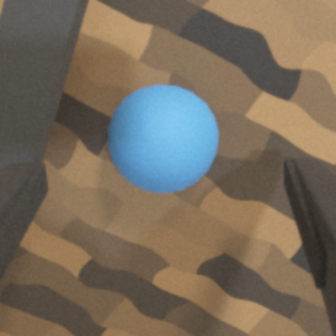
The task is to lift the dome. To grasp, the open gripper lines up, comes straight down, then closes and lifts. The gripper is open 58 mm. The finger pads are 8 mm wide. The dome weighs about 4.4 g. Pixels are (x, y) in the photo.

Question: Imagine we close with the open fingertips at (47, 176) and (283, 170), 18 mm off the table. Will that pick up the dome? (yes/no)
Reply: no
